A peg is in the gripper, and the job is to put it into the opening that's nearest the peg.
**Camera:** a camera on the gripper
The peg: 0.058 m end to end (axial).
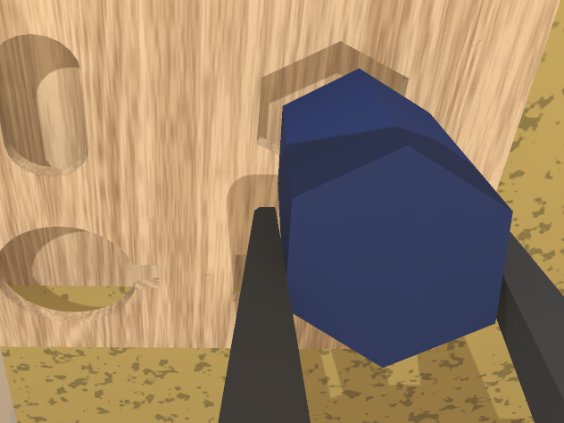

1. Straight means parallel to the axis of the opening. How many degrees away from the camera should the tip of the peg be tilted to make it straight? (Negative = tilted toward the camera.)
-21°
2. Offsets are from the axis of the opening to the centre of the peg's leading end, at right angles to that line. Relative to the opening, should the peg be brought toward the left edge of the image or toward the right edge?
It should be brought toward the left edge.
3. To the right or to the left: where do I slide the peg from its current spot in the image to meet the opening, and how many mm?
To the left, 3 mm
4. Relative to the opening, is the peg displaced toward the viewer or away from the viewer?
Toward the viewer
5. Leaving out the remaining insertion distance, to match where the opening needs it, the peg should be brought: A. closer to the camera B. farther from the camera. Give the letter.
B
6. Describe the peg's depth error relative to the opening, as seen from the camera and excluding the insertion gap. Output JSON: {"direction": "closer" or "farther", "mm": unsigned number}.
{"direction": "closer", "mm": 2}
